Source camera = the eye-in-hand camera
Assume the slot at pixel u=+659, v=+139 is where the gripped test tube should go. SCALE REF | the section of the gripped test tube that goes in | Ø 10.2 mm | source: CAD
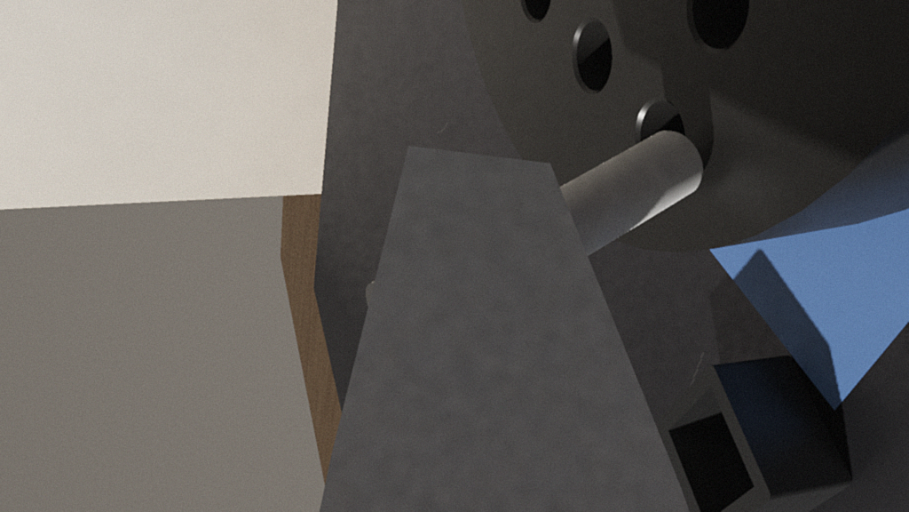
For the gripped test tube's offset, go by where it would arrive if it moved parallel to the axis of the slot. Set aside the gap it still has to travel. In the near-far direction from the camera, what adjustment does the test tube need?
Move it farther from the camera.

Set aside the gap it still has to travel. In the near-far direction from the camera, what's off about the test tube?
It's too near the camera.

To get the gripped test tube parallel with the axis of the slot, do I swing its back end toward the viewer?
No

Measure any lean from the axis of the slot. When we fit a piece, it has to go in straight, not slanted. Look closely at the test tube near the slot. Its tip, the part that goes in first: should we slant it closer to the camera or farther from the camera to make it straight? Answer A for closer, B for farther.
A

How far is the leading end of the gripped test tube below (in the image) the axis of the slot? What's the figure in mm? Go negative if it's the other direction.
3.5

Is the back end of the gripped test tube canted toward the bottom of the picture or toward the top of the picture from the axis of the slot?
Down

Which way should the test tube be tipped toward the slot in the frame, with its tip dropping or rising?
dropping

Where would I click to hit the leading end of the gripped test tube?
[678, 160]

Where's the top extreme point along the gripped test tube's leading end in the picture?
[668, 131]

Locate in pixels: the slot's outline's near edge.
[682, 136]

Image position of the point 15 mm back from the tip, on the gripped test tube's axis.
[605, 203]

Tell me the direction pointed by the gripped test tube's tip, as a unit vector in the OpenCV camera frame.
[0.80, -0.45, 0.40]

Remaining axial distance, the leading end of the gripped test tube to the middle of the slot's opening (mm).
3.0 mm

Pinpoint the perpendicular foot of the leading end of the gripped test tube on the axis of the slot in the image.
[643, 141]

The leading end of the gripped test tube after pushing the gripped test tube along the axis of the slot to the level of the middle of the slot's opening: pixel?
[695, 158]
